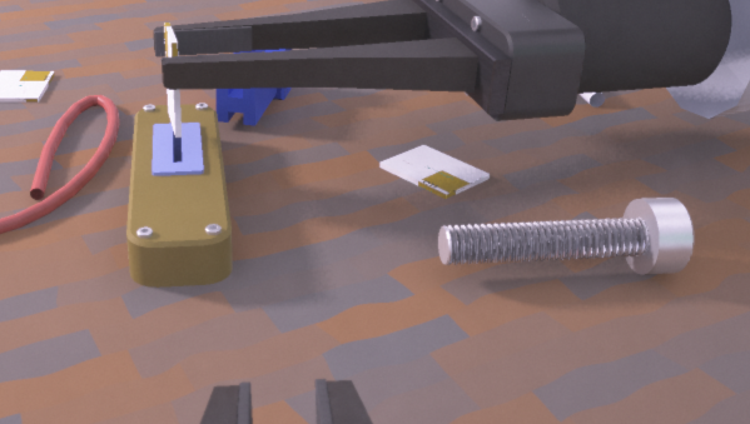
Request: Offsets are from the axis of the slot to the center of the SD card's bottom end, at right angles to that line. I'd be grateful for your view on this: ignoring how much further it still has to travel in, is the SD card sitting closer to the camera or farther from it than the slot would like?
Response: farther

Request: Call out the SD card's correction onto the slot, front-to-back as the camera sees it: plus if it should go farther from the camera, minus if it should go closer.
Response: -2 mm

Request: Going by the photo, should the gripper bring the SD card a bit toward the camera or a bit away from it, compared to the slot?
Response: A bit toward the camera, 2 mm.

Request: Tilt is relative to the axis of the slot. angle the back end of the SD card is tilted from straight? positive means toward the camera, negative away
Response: -3°

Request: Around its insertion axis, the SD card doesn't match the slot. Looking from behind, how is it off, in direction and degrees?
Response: Counter-clockwise by 5°
